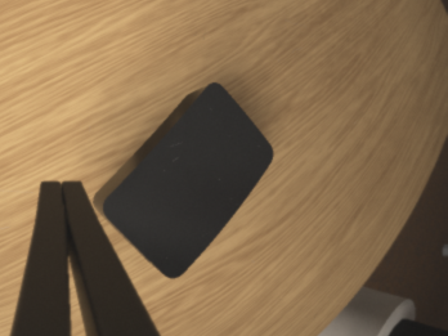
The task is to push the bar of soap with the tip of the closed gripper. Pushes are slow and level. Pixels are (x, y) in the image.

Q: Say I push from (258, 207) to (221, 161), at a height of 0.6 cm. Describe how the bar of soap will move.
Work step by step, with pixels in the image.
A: In the image, it goes mostly up.
The center of mass is at (188, 179). Projected to the push's height, it's at (183, 178).
The push's line passes right of the center of mass.
Pushing up, right of the center of mass, turns it counterclockwise.
Answer: It slides, and turns counterclockwise by about 20° (seen from above).
